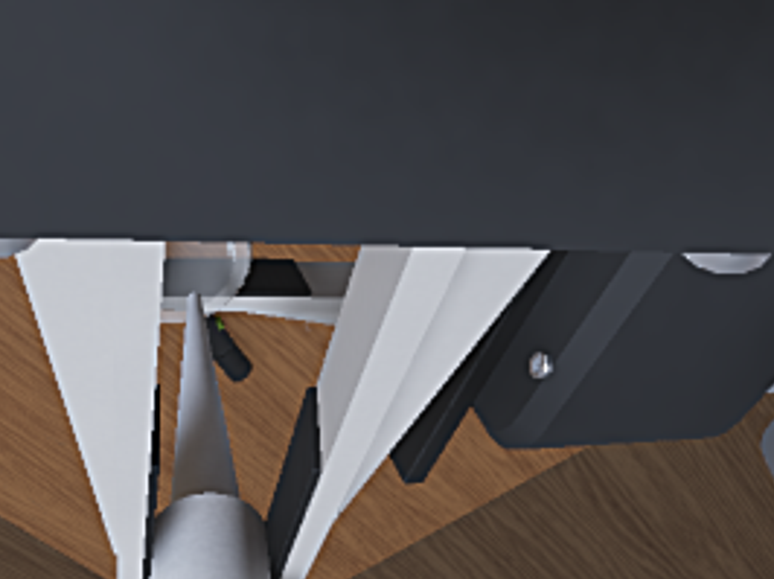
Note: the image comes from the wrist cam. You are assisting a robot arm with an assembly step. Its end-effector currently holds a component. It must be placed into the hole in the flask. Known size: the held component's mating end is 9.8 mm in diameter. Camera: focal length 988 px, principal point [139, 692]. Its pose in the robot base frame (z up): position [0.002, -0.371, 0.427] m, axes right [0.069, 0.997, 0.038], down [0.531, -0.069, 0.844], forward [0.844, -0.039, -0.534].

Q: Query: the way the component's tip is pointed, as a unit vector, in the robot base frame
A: [0.01, 0.03, -1.00]
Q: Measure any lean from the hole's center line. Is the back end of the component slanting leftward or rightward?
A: It slants leftward.
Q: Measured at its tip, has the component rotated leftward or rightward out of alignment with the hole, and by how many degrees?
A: Rightward, 6°
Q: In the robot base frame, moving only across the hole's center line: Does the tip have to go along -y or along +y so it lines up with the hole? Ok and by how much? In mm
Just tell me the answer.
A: 1 mm -y
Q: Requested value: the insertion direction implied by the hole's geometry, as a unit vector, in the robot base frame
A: [-0.02, -0.08, -1.00]
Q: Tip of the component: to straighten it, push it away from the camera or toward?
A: Toward
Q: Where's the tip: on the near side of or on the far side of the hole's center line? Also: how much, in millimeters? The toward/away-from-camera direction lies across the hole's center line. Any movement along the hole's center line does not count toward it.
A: 0 mm
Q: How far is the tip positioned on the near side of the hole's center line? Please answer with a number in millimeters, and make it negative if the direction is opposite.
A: 0
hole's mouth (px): [181, 265]
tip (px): [194, 298]
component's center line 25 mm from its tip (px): [200, 411]
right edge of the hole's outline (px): [235, 250]
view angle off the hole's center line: 36 degrees
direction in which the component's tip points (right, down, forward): [0.00, -0.84, 0.54]
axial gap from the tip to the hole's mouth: 8 mm
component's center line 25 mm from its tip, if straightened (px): [221, 414]
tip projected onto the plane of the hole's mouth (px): [186, 263]
